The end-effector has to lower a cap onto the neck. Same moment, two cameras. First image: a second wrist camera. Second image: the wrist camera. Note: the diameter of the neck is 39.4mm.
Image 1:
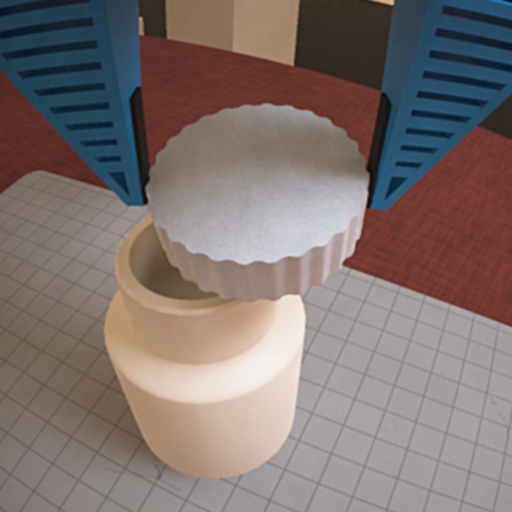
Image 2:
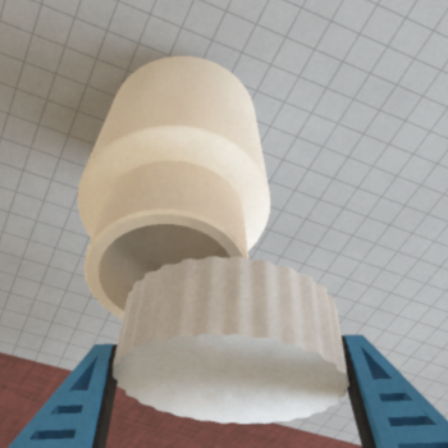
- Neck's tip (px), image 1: (196, 249)
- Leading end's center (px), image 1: (259, 213)
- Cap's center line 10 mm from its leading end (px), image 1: (257, 182)
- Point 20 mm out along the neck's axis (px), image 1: (190, 177)
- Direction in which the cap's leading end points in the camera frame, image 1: [-0.04, 0.46, 0.89]
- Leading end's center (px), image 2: (230, 313)
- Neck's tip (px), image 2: (166, 276)
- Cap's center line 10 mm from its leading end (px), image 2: (229, 366)
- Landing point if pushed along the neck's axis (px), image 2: (228, 273)
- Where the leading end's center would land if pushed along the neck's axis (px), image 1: (259, 248)

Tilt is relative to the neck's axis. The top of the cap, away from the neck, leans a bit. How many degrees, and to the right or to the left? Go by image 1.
5° to the left

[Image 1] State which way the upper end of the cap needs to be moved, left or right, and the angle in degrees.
Right, 5 degrees

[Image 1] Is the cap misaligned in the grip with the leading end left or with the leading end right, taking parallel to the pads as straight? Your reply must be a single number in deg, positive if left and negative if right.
-4

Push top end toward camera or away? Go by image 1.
away

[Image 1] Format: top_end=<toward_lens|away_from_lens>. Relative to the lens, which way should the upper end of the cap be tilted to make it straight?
top_end=away_from_lens

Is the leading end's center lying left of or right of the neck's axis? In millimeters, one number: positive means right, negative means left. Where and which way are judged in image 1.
14.7

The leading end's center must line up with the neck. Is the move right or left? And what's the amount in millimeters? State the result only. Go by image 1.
Left, 14.7 mm
